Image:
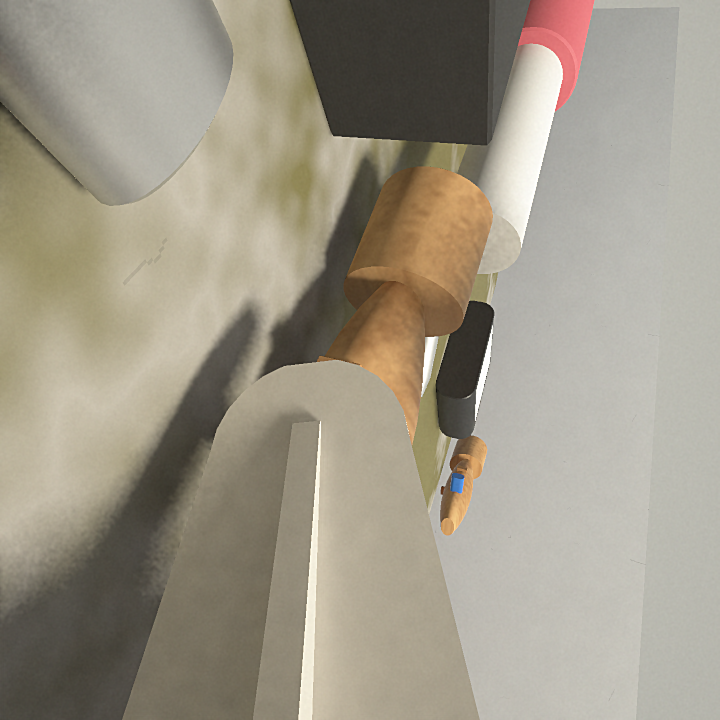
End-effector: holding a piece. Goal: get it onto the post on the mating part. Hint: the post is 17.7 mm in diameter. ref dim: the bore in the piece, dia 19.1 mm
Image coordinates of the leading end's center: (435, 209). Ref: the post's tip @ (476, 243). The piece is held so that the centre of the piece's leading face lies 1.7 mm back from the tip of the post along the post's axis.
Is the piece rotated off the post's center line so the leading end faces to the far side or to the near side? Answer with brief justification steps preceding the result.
If it were straight, the piece would be seen about 42° from end-on
It's seen about 51° from end-on
Its rear end leans 51 - 42 = 9° to the far side, so its leading end points to the near side
=> Near side
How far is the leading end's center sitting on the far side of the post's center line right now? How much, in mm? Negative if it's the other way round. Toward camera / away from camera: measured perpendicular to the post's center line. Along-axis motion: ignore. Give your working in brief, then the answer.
Leading end at (435, 209), post at (476, 243)
Gap along the axis ≈ 1.7 mm
Pushed straight on, it lands at (437, 203)
Its miss has a component of 26.9 px to the near side
Scale that way ≈ 3.8 px/mm
Offset = 26.9 / 3.8 = 7.1 mm
=> -7.1
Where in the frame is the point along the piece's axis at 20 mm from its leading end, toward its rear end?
(405, 294)
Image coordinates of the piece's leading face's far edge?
(426, 242)
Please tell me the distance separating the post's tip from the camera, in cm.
11.4 cm
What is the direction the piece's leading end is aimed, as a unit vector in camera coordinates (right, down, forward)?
[0.33, -0.87, 0.36]
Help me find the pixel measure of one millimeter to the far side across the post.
3.6
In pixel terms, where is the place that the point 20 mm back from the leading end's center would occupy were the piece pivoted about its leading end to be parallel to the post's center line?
(406, 284)
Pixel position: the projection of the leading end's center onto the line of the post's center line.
(474, 249)
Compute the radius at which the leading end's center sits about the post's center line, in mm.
12.3
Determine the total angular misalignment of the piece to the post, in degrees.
9
